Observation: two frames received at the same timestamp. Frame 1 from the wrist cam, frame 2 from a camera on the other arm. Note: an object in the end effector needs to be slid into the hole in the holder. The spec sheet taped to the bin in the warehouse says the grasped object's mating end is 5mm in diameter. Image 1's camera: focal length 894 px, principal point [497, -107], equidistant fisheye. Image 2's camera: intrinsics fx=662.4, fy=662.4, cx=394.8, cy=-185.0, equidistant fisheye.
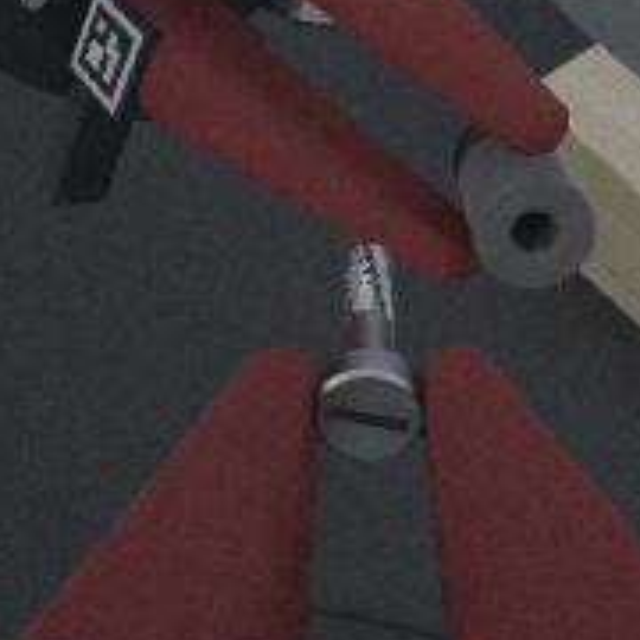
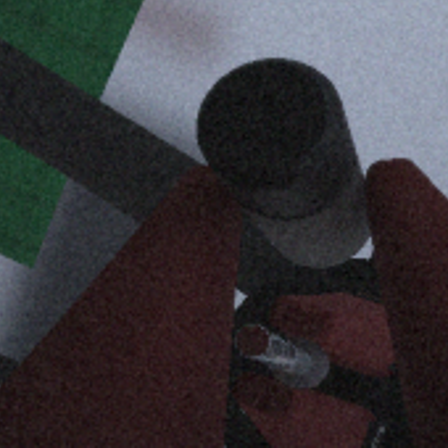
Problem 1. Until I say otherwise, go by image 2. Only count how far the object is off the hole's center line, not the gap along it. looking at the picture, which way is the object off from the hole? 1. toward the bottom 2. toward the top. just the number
1
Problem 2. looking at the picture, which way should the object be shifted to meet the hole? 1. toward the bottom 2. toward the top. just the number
2
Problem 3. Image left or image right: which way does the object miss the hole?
Image left
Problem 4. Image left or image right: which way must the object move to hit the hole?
Image right
